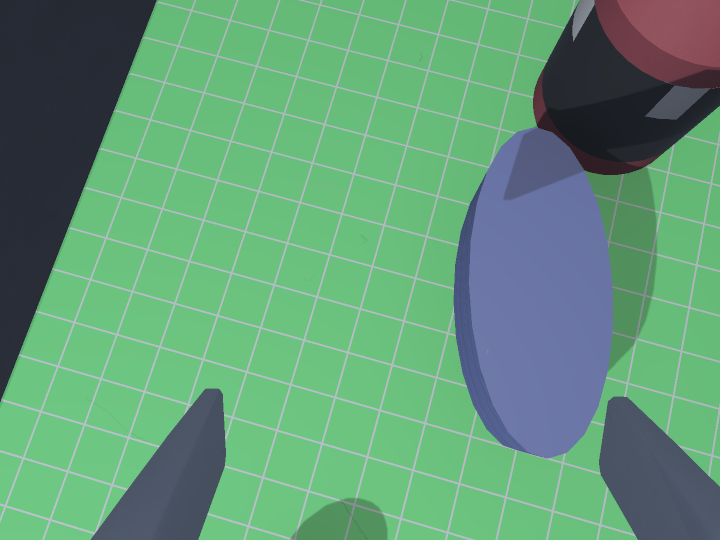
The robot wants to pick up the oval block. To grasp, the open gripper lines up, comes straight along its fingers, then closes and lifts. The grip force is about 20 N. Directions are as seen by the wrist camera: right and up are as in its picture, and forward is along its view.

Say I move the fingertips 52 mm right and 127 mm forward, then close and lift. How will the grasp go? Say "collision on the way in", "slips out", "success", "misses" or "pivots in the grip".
success

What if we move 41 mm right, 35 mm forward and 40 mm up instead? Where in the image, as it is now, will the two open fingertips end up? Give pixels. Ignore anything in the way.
(420, 230) and (716, 235)

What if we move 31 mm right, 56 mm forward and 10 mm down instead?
(376, 411) and (639, 416)

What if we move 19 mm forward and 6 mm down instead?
(242, 429) and (571, 436)

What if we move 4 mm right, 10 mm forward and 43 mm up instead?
(252, 207) and (604, 213)

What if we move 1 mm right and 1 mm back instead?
(231, 425) and (612, 433)

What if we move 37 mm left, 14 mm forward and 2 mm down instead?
(66, 417) and (405, 424)

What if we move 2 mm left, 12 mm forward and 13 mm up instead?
(225, 351) and (570, 358)
